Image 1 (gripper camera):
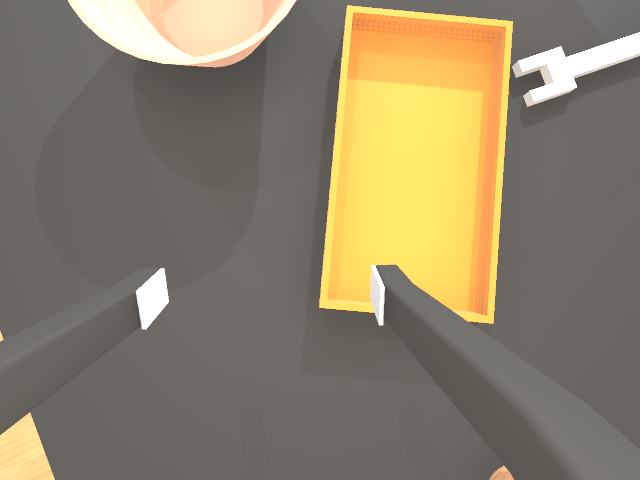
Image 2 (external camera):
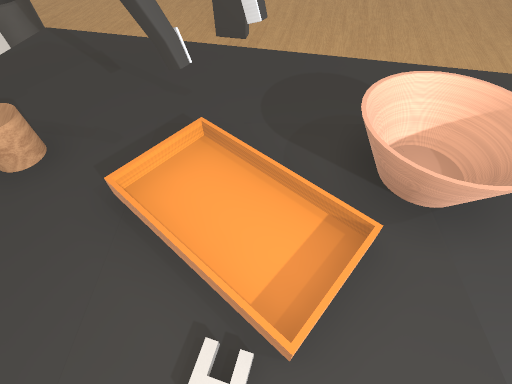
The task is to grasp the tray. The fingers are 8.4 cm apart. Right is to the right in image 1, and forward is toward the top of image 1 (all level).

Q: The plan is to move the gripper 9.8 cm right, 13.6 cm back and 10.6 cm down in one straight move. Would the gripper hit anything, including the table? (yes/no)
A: yes
